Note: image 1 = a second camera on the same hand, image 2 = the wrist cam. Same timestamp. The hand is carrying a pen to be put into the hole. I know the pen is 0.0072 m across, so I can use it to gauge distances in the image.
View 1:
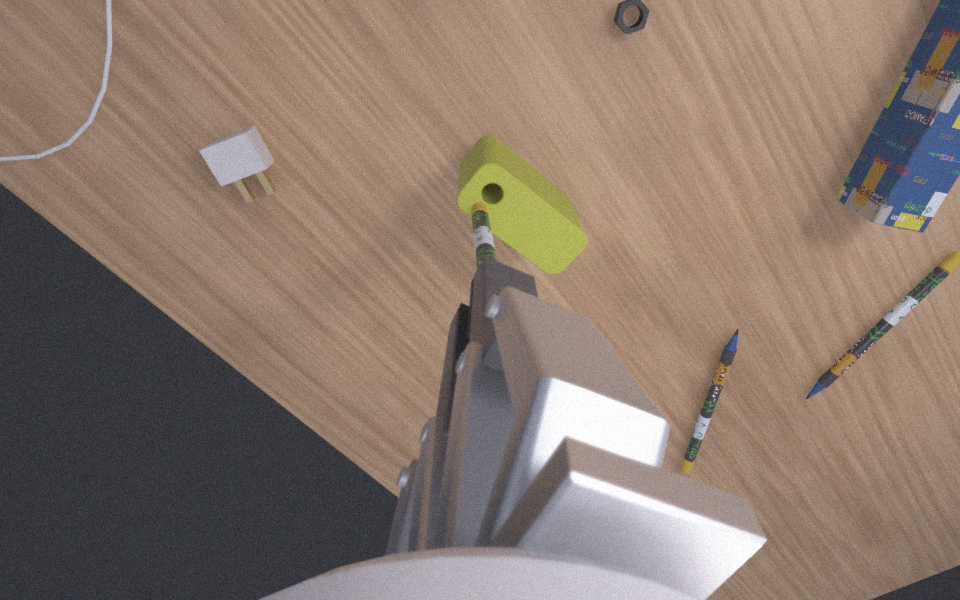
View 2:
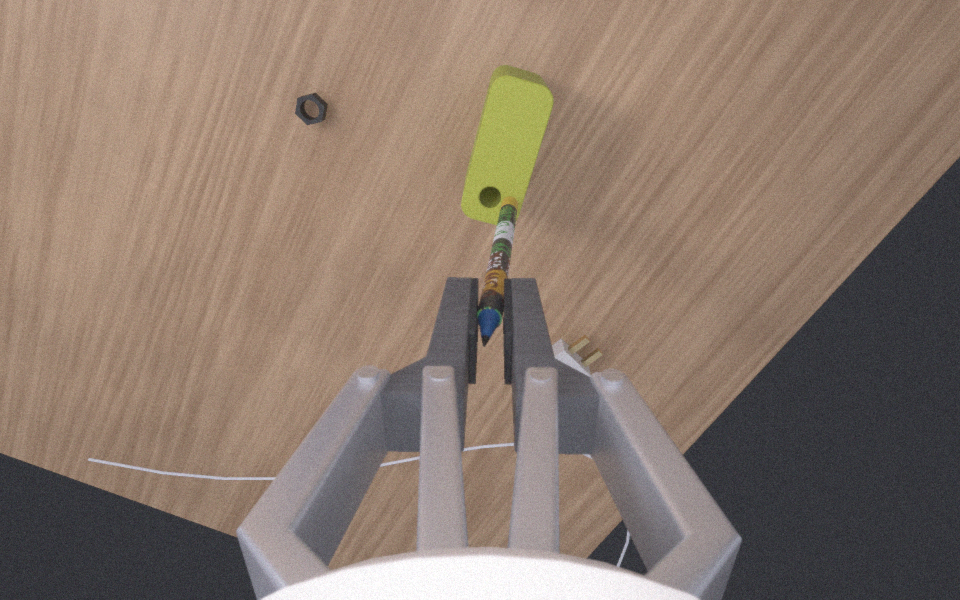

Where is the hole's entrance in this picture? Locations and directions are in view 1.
(492,194)
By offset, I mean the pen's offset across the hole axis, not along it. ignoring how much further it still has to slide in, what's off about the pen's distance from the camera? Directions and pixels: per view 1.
it's too far
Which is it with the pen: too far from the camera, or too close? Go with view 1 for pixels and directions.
Too far from the camera, 6.6 mm.
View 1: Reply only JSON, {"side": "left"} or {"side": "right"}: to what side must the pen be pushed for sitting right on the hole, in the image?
{"side": "right"}
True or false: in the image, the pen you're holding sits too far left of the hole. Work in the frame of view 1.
True
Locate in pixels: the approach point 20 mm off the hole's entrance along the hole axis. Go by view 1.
(493,211)
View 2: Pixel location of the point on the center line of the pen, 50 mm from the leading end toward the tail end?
(502,246)
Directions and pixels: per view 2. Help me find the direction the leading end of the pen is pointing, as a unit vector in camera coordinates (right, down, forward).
[0.09, -0.45, 0.89]
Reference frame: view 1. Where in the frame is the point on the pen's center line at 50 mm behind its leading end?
(485,251)
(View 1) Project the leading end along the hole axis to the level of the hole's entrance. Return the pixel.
(479,209)
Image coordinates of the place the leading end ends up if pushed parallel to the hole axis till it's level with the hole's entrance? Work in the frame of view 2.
(510,203)
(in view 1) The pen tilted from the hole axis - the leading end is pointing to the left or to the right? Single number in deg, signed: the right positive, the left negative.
-2
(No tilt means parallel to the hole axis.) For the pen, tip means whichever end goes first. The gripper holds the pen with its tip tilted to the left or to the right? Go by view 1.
The tip is tilted to the left.
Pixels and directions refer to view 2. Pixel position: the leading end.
(510,203)
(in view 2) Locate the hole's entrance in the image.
(490,197)
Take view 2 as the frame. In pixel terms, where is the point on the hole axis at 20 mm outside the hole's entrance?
(489,212)
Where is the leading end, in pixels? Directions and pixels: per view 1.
(479,209)
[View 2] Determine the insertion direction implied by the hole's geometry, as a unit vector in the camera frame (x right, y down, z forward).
[0.01, -0.46, 0.89]
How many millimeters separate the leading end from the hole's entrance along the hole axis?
0.4 mm
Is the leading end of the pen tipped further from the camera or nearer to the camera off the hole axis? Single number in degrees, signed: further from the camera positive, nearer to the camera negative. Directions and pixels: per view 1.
4
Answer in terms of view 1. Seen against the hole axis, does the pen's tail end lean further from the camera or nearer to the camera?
nearer
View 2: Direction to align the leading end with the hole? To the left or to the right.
left
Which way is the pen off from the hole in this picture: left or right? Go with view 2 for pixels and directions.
right
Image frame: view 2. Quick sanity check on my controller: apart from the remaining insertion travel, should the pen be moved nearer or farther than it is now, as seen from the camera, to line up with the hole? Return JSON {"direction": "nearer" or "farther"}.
{"direction": "nearer"}
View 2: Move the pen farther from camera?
No
